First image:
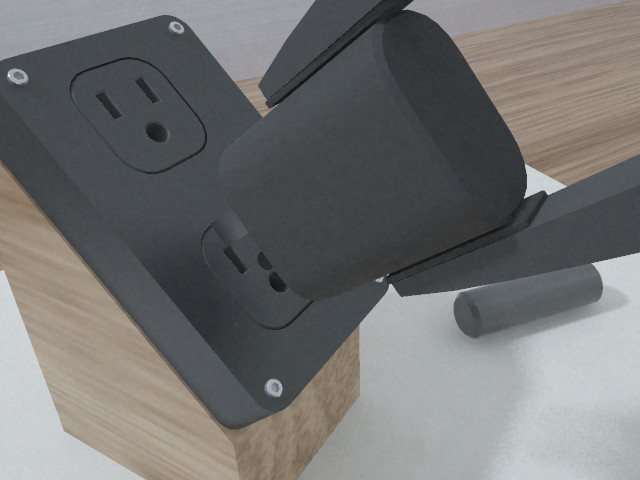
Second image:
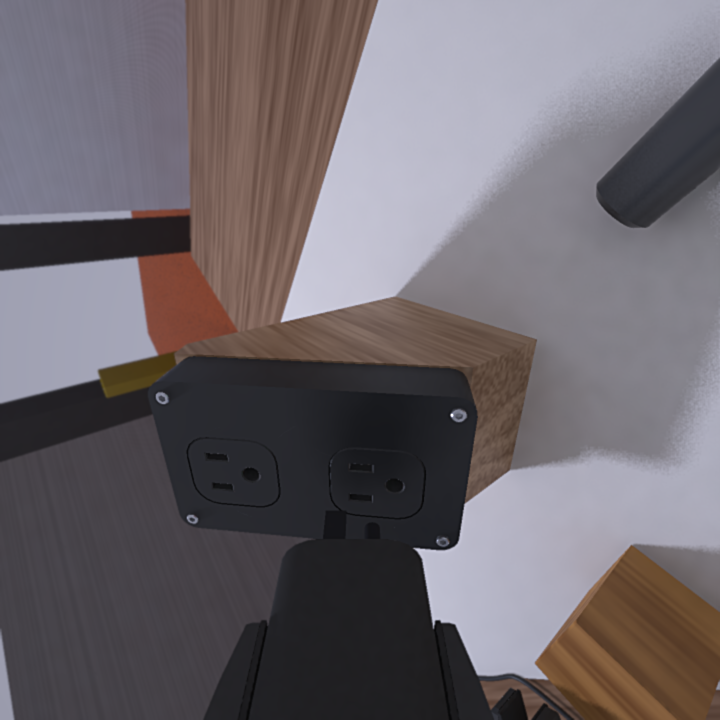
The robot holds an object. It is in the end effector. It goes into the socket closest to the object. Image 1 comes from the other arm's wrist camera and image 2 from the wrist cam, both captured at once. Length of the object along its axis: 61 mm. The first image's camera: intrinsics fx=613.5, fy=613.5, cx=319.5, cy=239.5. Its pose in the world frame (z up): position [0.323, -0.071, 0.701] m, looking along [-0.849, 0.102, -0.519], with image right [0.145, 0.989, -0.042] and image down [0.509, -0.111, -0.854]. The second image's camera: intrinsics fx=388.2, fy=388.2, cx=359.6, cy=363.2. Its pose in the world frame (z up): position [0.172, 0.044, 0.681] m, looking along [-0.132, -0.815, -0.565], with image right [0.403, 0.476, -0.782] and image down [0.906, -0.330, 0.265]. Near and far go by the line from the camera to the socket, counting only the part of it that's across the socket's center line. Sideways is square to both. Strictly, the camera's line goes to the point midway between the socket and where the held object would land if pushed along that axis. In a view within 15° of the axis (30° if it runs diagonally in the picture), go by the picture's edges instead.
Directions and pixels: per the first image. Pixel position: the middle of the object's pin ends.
(250, 240)

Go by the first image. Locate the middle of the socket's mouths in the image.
(264, 263)

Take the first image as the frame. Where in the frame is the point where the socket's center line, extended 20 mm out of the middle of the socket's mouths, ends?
(309, 227)

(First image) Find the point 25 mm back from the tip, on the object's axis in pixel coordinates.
(319, 197)

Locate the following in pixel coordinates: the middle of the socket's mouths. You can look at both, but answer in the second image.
(376, 484)

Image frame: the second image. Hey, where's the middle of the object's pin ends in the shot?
(353, 526)

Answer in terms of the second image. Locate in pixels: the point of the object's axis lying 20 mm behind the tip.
(352, 587)

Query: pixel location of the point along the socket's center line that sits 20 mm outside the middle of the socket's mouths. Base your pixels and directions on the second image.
(371, 535)

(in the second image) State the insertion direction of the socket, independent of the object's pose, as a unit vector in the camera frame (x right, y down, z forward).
[0.11, -0.42, 0.90]

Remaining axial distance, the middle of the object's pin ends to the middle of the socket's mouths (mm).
10.4 mm

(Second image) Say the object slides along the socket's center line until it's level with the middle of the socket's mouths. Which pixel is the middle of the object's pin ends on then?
(357, 501)

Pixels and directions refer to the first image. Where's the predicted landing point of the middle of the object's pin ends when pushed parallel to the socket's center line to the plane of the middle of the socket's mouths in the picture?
(229, 258)

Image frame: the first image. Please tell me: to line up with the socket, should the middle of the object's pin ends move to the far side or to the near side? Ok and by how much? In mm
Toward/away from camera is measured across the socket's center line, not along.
7.8 mm to the far side

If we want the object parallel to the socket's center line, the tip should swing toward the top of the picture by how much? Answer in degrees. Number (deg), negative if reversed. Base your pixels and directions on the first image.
-6
